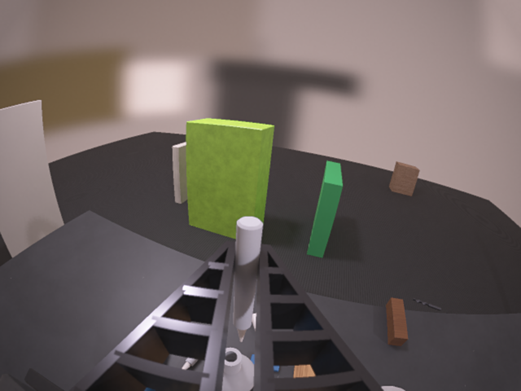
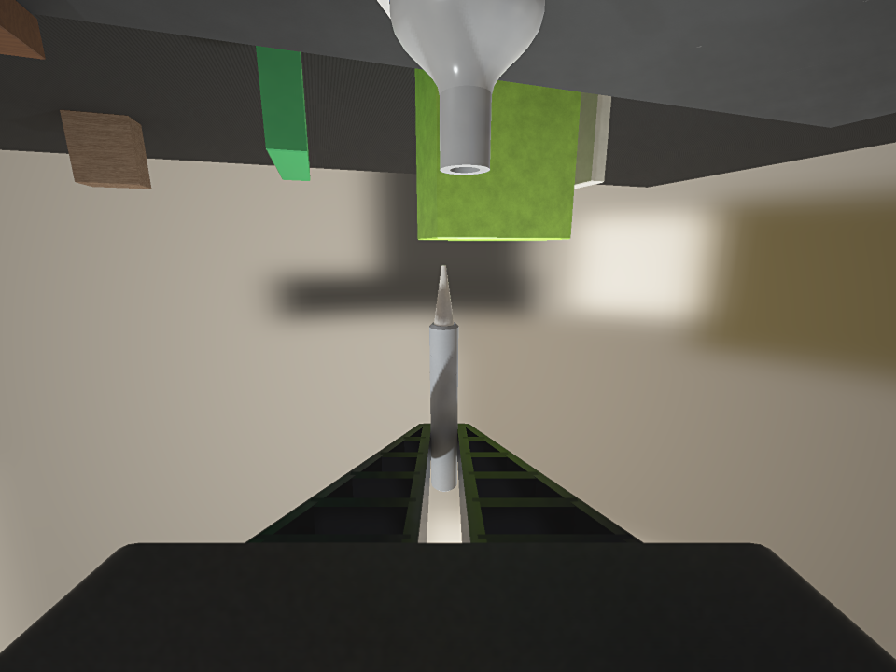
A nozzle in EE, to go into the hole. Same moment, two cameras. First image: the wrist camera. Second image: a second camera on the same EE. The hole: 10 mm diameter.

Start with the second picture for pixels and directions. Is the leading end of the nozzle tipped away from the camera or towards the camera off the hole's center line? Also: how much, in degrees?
4° towards

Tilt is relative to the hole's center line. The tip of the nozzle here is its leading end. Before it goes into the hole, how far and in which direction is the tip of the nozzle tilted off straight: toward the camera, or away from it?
4° toward the camera

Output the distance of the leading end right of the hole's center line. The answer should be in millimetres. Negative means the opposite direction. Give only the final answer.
-7

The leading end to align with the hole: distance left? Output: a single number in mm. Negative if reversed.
-7
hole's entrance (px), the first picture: [230, 356]
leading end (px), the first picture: [241, 341]
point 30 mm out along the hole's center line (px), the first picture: [230, 339]
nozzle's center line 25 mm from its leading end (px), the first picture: [242, 319]
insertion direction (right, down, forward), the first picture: [-0.09, 0.90, 0.42]
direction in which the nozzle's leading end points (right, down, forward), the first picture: [-0.09, 0.93, 0.36]
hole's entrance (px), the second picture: [464, 170]
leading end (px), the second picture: [443, 265]
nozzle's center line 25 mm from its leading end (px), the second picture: [443, 334]
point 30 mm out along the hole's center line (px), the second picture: [463, 262]
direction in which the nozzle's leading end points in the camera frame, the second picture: [0.00, -0.96, -0.29]
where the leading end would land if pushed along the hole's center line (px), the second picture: [443, 169]
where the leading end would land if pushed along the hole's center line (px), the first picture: [239, 358]
